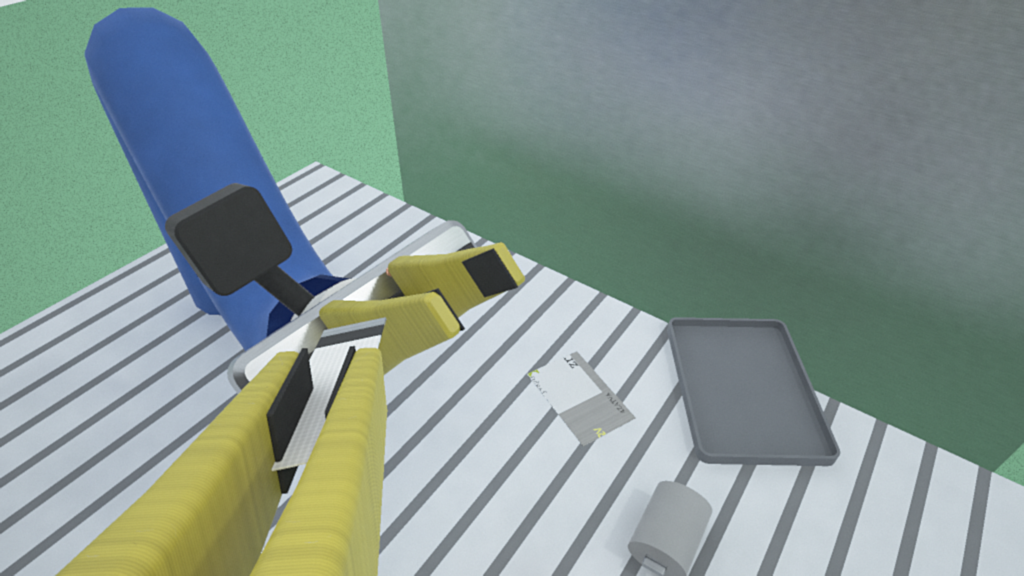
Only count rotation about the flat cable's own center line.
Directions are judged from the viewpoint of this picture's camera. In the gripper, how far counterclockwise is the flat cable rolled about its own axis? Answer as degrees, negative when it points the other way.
10

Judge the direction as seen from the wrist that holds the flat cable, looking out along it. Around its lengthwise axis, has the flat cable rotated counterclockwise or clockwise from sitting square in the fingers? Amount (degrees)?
10° counterclockwise
